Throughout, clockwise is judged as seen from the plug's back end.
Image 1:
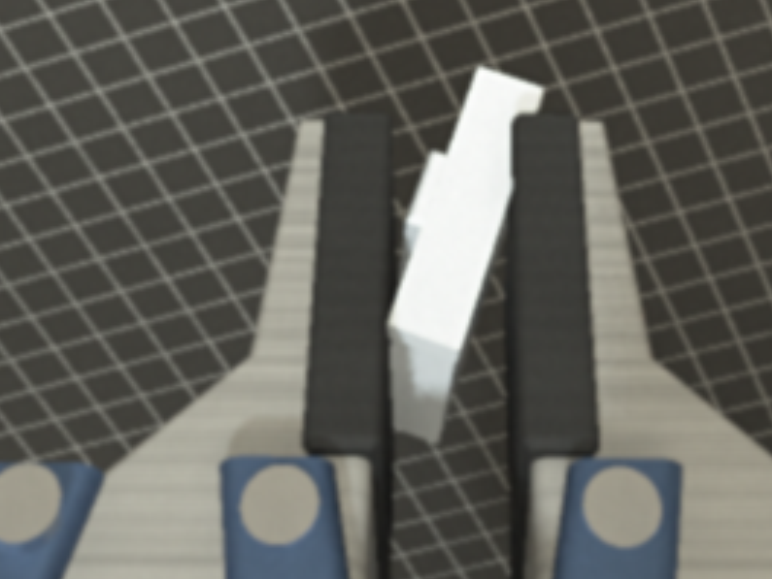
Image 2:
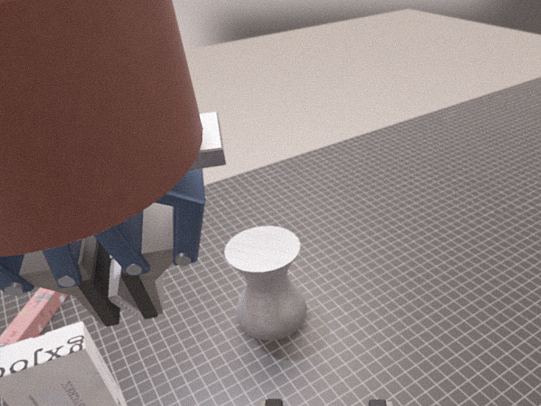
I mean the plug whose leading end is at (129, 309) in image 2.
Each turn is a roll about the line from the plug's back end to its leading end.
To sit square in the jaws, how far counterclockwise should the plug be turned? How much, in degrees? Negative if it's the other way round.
+18

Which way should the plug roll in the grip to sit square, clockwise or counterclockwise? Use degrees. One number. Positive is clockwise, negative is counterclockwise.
-18
